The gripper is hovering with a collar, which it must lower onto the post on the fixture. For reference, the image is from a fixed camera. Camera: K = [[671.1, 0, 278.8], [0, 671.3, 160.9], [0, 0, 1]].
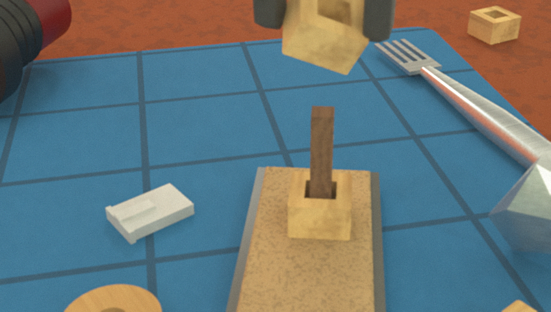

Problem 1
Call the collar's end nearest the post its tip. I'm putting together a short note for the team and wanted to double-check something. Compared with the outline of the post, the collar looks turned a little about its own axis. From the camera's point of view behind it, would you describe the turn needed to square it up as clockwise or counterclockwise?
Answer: Clockwise

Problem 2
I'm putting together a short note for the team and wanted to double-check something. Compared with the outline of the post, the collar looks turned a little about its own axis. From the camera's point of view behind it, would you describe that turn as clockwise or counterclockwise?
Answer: Counterclockwise

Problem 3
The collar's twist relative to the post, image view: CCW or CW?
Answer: CCW

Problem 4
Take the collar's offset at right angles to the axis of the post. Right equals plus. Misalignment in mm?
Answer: -3 mm

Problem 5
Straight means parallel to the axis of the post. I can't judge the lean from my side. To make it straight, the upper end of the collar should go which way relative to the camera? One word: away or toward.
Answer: away

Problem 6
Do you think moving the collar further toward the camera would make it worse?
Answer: No

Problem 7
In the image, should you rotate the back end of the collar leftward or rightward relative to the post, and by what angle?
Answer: Leftward, 24°

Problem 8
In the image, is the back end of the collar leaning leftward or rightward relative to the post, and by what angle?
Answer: Rightward, 24°

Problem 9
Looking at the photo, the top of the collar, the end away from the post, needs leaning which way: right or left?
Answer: left

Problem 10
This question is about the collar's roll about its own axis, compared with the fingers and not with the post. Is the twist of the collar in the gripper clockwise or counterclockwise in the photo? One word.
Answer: counterclockwise

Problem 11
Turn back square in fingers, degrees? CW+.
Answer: +16°

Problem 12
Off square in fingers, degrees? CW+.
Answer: -16°
